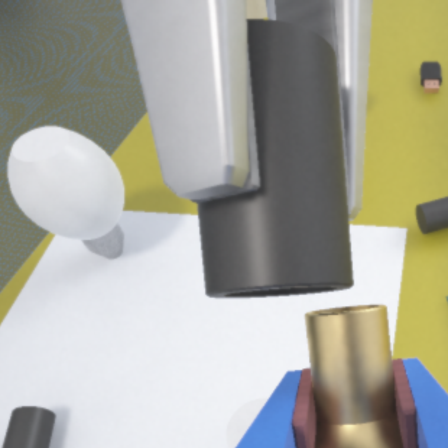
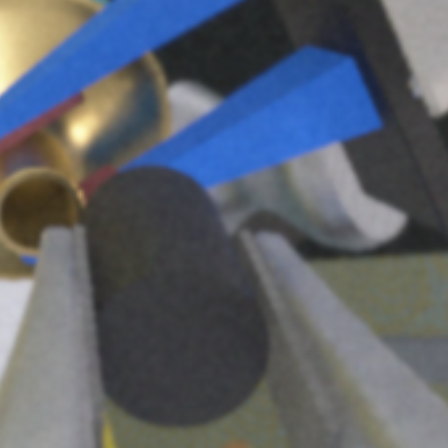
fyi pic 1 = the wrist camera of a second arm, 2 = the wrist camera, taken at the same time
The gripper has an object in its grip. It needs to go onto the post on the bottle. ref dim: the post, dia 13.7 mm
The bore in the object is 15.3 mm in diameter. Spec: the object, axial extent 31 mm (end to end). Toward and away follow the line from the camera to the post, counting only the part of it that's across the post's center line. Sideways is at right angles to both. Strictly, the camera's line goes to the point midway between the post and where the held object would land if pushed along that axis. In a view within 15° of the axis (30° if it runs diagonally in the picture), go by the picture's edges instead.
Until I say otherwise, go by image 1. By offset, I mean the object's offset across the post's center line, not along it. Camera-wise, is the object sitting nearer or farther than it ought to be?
nearer
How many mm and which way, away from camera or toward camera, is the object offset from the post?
12.4 mm toward the camera.
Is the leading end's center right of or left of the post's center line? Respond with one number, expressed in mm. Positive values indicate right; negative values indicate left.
-9.2
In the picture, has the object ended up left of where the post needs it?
Yes
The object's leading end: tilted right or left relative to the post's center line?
left
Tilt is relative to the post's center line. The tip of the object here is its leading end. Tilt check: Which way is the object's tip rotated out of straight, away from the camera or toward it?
The tip is rotated 5° toward the camera.
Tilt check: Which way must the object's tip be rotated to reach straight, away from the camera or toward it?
The tip must be rotated 5° away from the camera.
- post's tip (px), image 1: [345, 308]
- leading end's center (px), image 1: [281, 292]
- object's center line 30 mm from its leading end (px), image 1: [262, 68]
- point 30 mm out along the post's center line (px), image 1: [325, 116]
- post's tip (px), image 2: [37, 213]
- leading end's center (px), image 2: [149, 230]
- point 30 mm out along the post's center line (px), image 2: [63, 317]
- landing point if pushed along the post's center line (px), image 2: [143, 218]
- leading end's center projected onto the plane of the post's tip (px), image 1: [285, 321]
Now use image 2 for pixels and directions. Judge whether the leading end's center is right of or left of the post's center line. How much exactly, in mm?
right, 14.1 mm
